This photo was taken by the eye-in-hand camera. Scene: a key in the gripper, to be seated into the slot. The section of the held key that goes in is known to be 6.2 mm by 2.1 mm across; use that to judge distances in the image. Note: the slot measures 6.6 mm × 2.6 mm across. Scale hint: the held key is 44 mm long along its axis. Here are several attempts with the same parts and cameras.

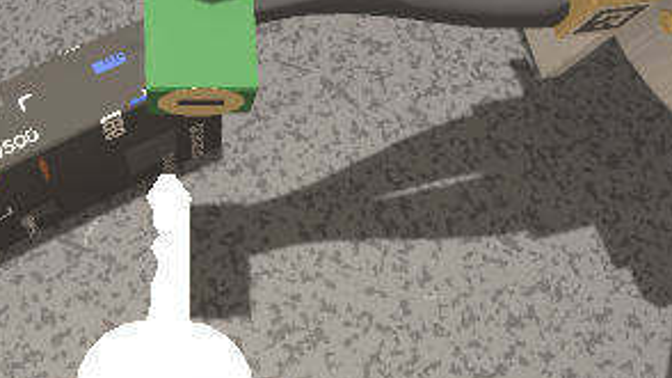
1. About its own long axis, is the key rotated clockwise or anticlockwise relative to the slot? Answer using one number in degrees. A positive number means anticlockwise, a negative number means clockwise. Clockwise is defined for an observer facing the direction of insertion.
0
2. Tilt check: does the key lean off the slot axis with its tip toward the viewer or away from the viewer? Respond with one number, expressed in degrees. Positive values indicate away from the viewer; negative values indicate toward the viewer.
0
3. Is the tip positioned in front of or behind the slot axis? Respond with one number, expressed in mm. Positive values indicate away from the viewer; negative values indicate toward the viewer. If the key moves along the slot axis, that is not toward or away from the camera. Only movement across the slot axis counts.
0.2

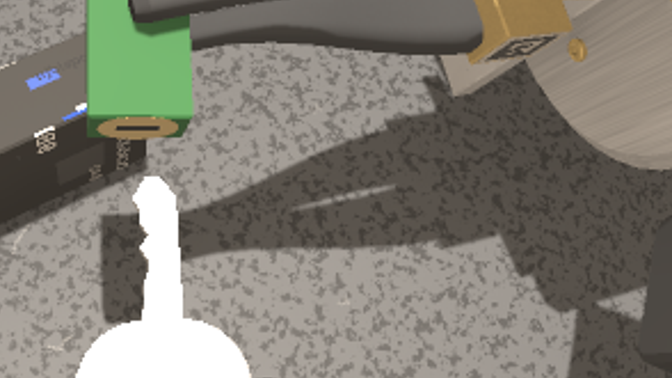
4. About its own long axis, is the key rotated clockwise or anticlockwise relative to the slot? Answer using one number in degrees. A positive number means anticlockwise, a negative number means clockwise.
1
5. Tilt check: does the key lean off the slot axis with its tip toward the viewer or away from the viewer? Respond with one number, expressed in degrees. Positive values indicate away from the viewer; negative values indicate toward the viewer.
3
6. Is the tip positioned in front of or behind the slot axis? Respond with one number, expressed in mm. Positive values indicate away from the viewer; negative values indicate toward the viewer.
-7.1

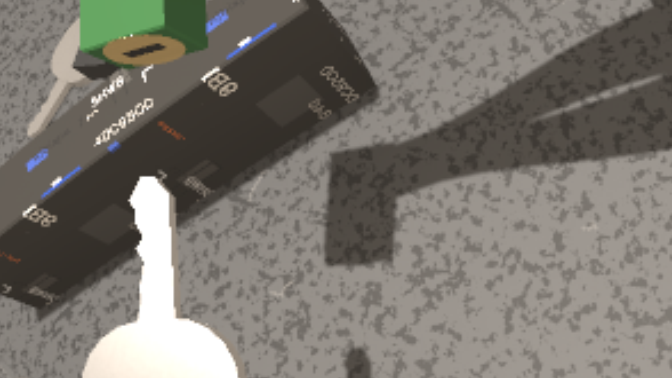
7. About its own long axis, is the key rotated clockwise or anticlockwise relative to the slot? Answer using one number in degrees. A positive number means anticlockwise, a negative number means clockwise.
-9
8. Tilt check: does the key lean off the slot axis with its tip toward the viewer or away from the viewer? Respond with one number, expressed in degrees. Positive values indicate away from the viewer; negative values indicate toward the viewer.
3
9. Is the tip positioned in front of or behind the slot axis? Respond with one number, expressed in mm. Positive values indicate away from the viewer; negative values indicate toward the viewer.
-2.1

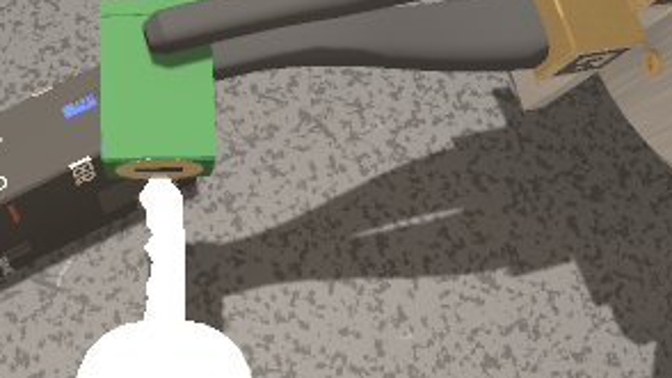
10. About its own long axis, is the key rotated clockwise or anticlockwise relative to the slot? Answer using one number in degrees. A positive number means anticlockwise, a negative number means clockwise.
0
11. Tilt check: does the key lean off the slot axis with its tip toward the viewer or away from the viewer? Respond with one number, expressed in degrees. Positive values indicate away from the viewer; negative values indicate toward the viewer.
0
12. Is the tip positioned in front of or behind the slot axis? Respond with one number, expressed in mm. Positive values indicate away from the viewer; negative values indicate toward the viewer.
0.0

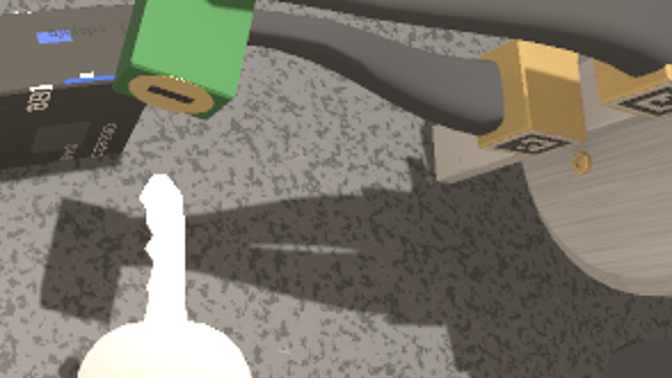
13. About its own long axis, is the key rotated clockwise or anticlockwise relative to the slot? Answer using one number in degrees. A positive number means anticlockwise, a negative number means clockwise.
14
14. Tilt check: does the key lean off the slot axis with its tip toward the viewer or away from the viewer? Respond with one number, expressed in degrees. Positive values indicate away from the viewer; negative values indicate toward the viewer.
-4
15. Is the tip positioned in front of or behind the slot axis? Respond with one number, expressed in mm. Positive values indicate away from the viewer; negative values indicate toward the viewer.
1.1
